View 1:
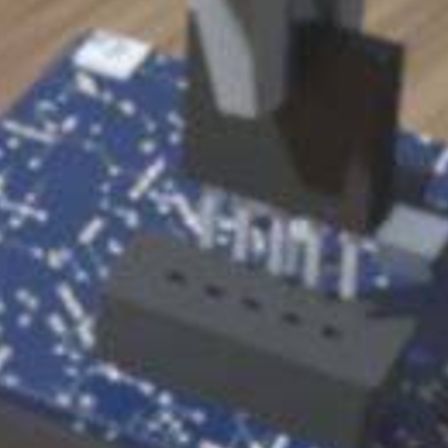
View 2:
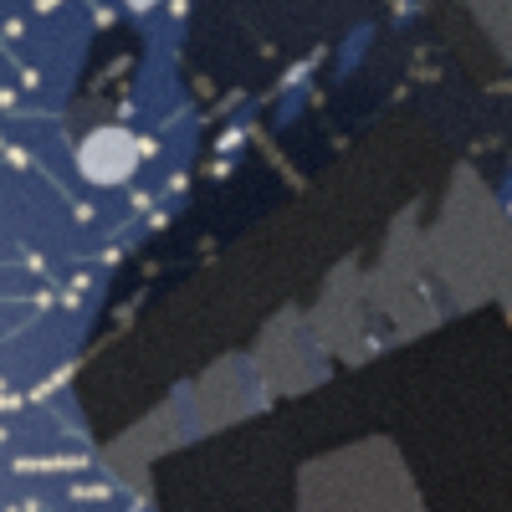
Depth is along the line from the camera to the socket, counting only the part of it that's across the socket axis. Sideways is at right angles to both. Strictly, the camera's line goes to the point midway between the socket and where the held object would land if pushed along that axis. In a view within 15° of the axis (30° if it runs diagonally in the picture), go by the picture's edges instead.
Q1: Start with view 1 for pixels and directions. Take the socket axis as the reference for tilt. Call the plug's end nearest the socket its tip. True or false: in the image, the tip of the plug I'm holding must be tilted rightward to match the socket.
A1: False
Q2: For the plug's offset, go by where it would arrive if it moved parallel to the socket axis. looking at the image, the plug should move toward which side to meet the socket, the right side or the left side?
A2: the left side
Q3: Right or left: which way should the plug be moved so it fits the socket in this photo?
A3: left
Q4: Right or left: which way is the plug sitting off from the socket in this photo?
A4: right
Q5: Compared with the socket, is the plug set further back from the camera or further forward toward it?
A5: Further back
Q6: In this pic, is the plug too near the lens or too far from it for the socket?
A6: Too far
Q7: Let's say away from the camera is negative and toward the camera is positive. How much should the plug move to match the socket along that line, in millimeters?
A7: +6 mm
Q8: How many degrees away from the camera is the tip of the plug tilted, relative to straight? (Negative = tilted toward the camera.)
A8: -6°
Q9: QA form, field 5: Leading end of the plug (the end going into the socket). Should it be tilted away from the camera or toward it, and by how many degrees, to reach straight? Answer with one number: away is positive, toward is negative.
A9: 6°
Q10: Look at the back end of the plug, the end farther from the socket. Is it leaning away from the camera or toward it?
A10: Away
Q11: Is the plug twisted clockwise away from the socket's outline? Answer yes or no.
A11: Yes
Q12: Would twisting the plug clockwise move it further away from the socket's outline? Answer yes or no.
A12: Yes
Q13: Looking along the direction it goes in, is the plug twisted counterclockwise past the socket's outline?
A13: No.
